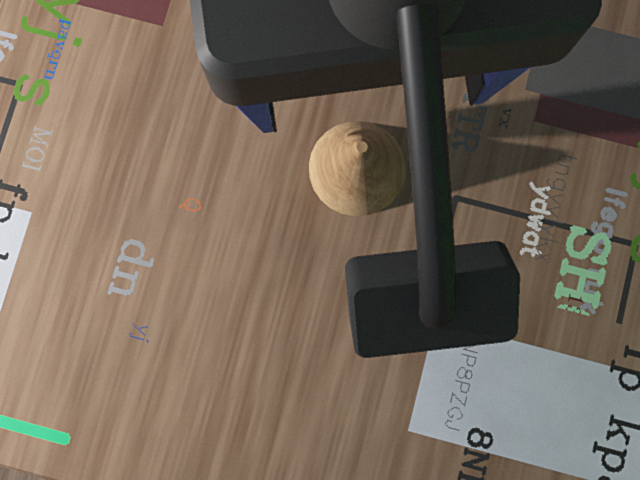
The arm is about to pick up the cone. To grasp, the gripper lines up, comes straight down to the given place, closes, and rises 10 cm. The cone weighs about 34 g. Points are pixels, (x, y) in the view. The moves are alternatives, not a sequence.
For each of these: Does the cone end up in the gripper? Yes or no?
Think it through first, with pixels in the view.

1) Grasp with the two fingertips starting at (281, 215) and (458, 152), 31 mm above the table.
Way in: clear.
The fingers overlap it by 10 mm from their tips.
They meet a corner or a slope.
That's too steep for friction to hold.
Answer: No

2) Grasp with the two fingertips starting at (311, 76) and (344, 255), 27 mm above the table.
Way in: clear.
The fingers overlap it by 12 mm from their tips.
They meet a corner or a slope.
That's too steep for friction to hold.
Answer: No
